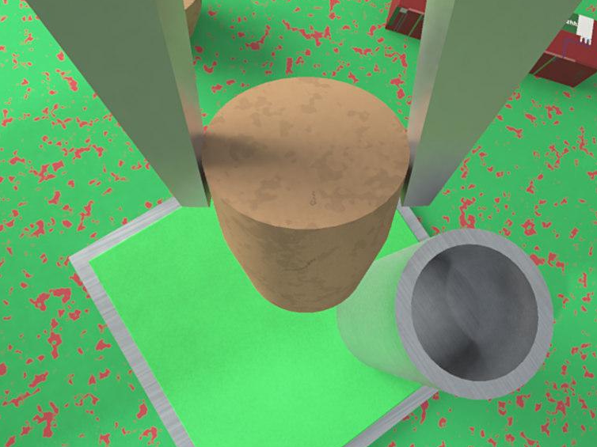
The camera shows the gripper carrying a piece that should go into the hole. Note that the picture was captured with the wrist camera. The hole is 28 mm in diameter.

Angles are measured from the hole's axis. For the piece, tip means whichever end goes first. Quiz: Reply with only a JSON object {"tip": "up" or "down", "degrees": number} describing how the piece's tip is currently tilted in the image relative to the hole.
{"tip": "down", "degrees": 27}
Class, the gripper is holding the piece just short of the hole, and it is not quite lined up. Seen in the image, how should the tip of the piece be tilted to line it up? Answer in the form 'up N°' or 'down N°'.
up 27°
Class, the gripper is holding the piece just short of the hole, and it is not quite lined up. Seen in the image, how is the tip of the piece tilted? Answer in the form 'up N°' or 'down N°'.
down 27°
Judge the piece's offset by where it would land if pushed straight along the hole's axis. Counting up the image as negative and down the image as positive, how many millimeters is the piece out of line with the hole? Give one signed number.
-15.6 mm
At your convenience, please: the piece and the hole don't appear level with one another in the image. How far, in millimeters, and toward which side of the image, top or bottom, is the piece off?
Toward the top, 15.6 mm
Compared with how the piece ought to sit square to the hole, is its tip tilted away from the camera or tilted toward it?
Away from the camera
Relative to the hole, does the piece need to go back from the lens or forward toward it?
Back from the lens, 35.5 mm.
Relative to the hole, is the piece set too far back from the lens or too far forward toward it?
Too far forward toward the lens, 35.5 mm.
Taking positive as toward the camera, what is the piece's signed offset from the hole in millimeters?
+35.5 mm
